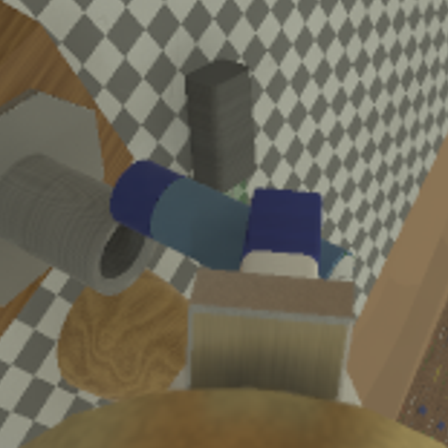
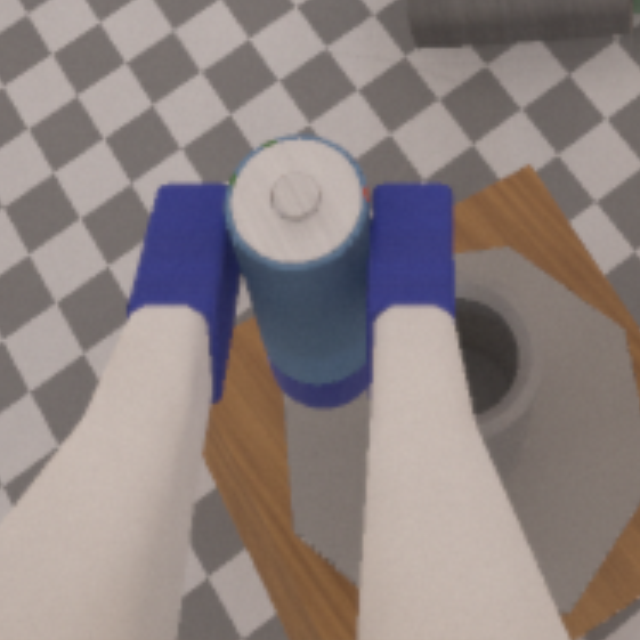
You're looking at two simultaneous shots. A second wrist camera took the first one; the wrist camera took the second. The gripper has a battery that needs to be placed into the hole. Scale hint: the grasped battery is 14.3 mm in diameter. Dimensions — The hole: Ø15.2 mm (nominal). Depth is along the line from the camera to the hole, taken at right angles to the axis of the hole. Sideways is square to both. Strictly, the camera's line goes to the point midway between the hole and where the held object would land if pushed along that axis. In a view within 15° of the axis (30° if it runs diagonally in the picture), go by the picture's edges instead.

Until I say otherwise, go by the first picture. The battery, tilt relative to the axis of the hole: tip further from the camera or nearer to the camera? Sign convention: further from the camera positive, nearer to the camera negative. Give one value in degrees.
0

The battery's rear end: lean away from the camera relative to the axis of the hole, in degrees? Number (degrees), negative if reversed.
0

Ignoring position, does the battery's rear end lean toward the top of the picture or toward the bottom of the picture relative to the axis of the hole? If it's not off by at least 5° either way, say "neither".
neither

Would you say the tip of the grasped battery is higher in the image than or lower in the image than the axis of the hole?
higher

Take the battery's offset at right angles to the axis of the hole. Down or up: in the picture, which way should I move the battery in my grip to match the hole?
down

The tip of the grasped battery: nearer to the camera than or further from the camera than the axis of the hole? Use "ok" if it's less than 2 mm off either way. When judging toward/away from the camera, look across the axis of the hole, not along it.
nearer

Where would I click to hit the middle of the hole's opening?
[129, 249]

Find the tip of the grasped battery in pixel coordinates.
[132, 190]

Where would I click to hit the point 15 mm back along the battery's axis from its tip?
[188, 217]

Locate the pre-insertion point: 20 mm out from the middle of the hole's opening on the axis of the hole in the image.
[201, 286]

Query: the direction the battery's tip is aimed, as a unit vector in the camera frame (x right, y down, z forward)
[-0.87, -0.30, 0.39]

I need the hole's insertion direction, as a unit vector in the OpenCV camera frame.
[-0.87, -0.30, 0.39]

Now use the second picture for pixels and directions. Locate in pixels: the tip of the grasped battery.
[325, 351]

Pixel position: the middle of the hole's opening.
[459, 352]

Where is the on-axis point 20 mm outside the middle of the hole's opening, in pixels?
[462, 300]

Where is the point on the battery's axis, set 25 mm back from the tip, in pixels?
[312, 284]

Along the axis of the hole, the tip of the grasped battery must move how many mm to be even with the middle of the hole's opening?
1 mm

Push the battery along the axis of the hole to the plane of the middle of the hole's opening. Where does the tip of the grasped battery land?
[326, 355]

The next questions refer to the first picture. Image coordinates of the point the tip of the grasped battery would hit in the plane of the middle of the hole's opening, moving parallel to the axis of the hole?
[127, 187]

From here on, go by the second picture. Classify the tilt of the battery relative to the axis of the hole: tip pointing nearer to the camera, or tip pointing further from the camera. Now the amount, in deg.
0°
